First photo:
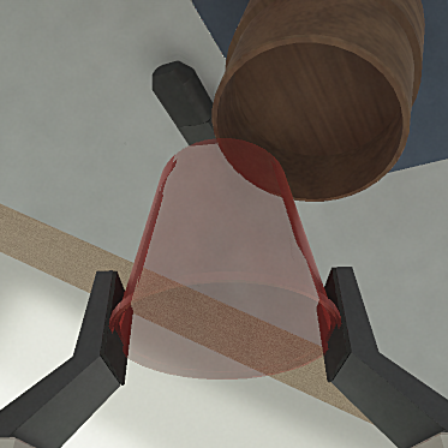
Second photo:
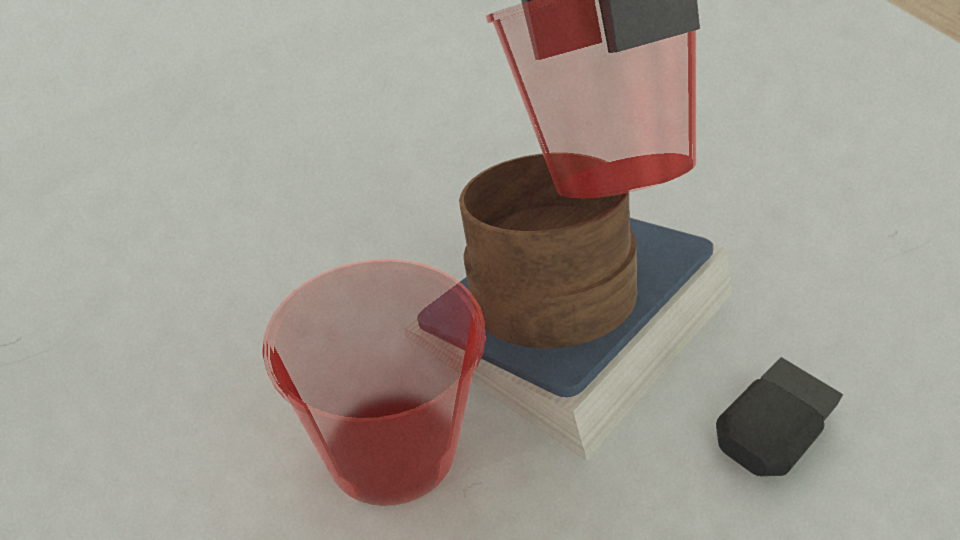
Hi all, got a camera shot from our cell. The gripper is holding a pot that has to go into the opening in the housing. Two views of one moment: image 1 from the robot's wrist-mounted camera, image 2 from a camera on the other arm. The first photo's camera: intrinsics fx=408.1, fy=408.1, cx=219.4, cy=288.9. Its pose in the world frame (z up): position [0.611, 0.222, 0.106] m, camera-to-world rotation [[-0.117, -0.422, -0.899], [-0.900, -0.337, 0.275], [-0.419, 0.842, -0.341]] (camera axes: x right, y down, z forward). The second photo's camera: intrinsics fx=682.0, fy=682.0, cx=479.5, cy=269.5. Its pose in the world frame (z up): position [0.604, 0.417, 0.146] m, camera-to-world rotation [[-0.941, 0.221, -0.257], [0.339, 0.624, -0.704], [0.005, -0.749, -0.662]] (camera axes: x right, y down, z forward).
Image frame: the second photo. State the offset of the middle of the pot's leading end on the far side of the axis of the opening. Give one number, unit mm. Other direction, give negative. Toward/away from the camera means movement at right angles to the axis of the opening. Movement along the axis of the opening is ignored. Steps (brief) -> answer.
The second photo: leading end at [624, 175], opening at [542, 189]
The first photo: leading end at [222, 190], opening at [303, 135]
Let g be the gap along the axis, d the offset away from the second photo's camera, and s the offset to the right in the second photo
s ≈ 25.9 mm
In the second photo it looks 1.2 mm out along the axis: 0.88 g + 0.46 d - 0.03 s = 1.2
In the first photo it looks -21.1 mm across the axis (right is positive): 0.95 d - 0.31 s = -21.1
Solving: g = 9.4 mm, d = -13.8 mm
Answer: -13.8
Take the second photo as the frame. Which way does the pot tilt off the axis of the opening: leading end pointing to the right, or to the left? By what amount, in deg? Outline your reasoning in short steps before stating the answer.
Leading end at [624, 175]
30 mm back along its center line: [606, 75]
If it were straight, that would be at [622, 78]
The difference has a component of 15.0 px to the left
At about 3.62 px/mm, that's 15.0 / 3.62 = 4.1 mm
Its back end leans asin(4.1 / 30) = 8° that way, so its leading end points to the right
Answer: 8 degrees right
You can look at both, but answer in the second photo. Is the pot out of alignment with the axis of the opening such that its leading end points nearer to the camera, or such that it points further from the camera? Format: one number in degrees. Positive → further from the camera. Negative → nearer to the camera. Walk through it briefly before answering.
If it were straight, the pot would be seen about 63° from end-on
It's seen about 77° from end-on
Its back end leans 77 - 63 = 14° further from the camera, so its leading end points nearer to the camera
Answer: -14
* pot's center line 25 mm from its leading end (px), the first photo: [223, 251]
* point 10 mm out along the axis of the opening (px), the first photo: [297, 159]
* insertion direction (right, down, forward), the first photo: [0.27, -0.84, 0.46]
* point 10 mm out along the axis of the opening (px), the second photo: [539, 161]
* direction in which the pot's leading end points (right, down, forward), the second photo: [0.25, 0.92, 0.31]
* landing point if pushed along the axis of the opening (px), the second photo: [625, 203]
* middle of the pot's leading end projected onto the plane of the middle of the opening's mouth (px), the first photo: [230, 170]
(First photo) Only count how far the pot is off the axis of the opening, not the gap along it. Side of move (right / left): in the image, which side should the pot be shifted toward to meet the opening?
Right
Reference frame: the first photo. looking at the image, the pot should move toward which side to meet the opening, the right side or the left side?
the right side
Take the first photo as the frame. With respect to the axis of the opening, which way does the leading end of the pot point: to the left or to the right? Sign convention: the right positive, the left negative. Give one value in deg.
-16
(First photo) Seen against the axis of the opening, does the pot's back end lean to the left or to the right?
right
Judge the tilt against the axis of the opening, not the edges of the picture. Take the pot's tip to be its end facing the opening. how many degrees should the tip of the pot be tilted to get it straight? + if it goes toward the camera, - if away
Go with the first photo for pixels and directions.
+5°
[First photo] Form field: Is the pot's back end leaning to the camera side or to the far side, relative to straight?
The back end leans 5° to the camera side.
